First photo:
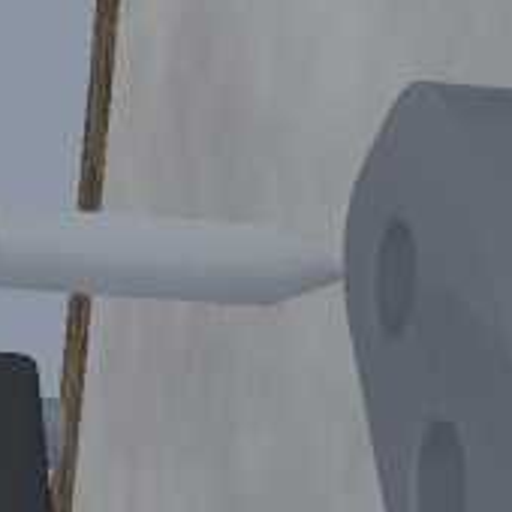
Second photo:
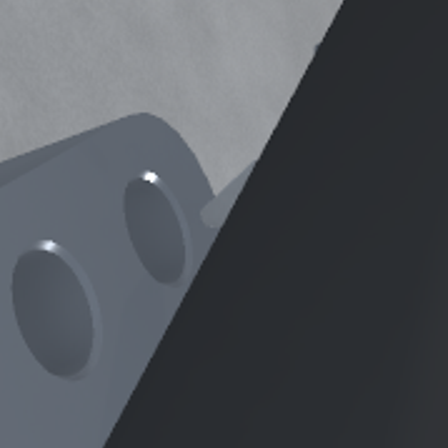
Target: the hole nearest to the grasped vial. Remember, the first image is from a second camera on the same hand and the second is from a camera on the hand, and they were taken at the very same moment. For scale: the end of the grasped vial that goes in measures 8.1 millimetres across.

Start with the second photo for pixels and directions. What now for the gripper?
It's lined up and straight, so guide it straight in.
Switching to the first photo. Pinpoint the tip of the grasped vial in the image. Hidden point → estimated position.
[341, 271]
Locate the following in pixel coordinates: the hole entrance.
[391, 278]
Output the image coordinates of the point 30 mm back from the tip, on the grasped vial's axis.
[40, 249]
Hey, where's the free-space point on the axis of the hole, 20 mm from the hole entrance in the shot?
[192, 264]
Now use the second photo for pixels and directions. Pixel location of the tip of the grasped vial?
[205, 217]
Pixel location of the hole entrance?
[159, 229]
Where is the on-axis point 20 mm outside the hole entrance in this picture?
[330, 168]
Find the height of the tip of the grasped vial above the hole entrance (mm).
5.2 mm
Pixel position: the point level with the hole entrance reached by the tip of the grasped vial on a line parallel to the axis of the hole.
[161, 233]
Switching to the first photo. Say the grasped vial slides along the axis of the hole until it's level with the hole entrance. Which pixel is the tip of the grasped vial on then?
[392, 274]
